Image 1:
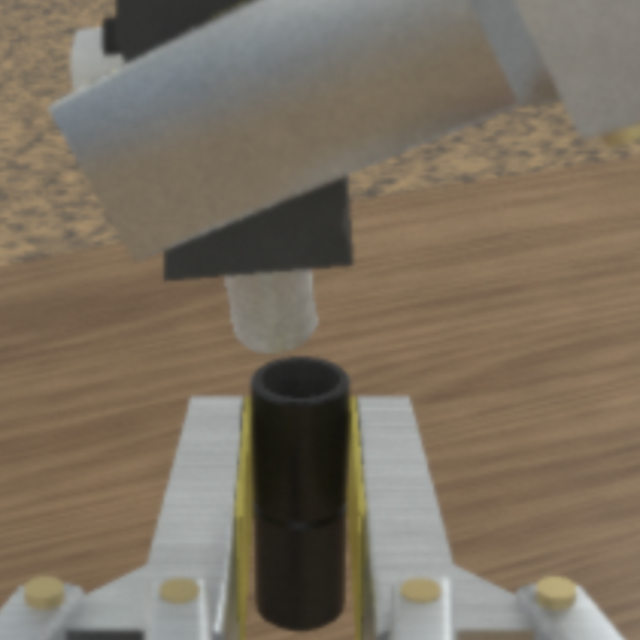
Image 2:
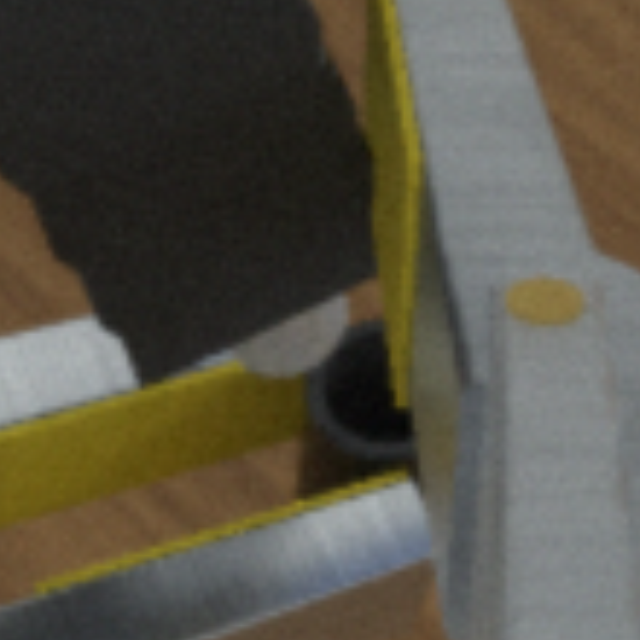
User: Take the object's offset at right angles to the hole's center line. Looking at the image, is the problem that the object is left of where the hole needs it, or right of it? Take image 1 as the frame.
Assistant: It's left of it.
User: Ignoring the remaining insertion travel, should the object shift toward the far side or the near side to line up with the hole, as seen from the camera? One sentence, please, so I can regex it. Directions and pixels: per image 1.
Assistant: It should shift toward the far side.
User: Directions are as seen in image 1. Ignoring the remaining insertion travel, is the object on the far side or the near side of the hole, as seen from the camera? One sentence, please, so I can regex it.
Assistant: It is on the near side.
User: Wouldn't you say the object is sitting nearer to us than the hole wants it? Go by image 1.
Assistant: Yes
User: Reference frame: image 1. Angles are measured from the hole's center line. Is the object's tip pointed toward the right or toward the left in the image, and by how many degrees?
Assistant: Toward the right, 5.5°
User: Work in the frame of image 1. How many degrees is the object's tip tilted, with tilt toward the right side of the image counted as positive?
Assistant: 5.5°
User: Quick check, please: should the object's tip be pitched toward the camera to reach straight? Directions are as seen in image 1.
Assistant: Yes
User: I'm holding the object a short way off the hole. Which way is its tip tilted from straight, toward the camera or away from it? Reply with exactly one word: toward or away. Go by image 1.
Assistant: away
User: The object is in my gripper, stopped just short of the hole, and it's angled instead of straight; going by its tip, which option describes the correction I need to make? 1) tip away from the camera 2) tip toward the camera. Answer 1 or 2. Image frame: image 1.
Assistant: 2
